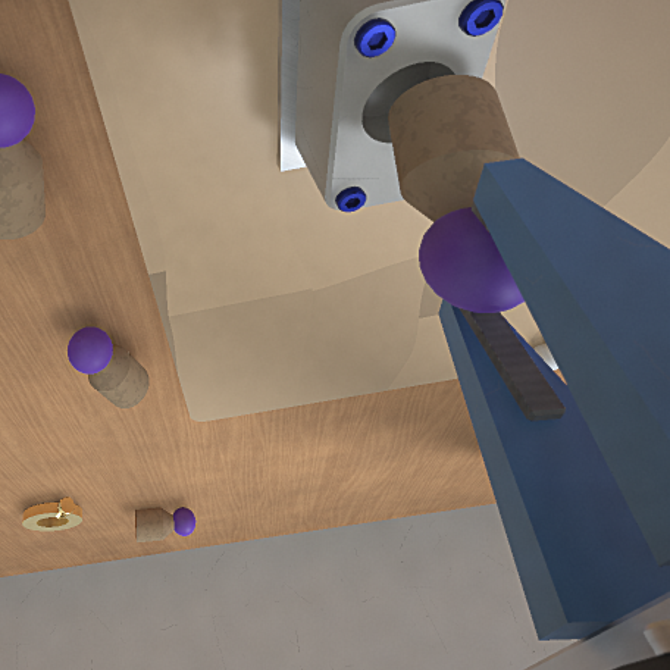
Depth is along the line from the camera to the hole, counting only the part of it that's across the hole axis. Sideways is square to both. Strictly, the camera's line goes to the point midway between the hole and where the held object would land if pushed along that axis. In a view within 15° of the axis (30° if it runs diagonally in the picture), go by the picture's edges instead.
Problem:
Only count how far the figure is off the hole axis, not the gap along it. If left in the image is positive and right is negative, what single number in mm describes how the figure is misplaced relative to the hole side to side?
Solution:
-3 mm

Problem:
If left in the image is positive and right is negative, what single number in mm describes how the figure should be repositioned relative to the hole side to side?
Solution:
+3 mm

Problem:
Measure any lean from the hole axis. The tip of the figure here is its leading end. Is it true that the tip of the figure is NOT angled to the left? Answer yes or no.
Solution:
yes
